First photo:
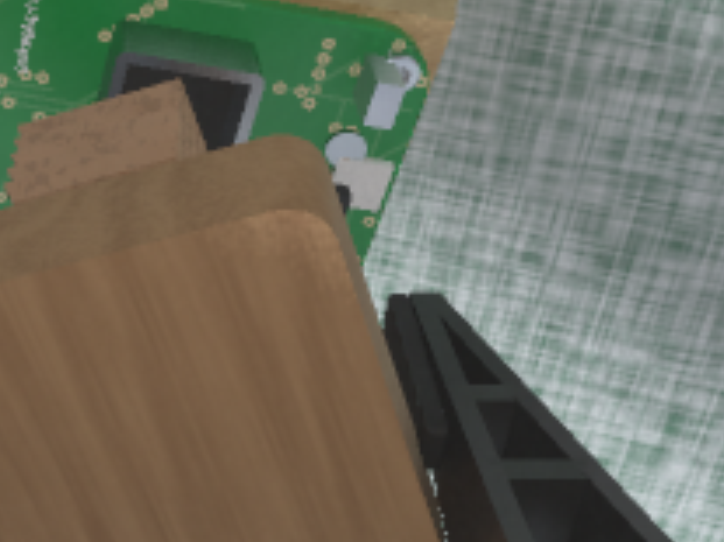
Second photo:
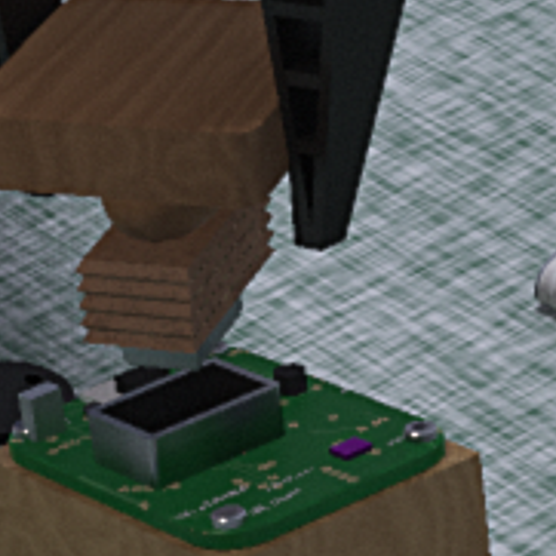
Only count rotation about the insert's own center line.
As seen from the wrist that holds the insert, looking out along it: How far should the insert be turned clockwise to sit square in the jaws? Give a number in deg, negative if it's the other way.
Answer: 21
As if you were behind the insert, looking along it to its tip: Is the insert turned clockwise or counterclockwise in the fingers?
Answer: counterclockwise
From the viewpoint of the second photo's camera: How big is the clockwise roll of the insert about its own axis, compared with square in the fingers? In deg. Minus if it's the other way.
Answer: -21
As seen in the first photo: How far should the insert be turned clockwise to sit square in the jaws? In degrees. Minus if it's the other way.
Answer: 21
